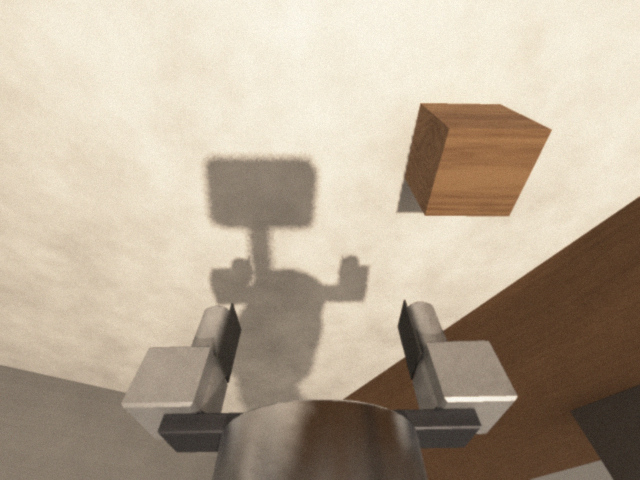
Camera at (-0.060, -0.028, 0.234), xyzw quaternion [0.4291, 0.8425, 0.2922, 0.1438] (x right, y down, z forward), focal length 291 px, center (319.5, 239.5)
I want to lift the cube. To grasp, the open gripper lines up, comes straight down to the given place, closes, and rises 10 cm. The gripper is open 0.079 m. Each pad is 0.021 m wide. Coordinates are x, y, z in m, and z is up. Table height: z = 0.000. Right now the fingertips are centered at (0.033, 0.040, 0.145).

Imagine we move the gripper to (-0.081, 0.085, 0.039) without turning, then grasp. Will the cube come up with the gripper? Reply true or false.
true
